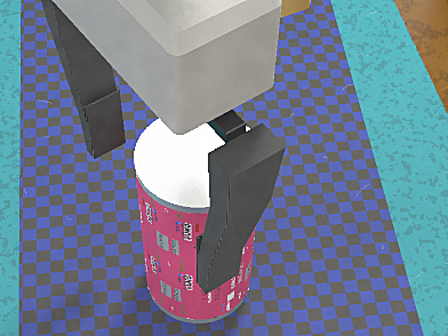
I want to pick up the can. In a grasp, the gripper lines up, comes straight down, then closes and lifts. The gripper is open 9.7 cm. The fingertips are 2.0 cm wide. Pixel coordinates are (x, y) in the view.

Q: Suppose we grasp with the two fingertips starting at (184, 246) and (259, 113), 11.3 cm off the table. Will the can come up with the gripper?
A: Yes.
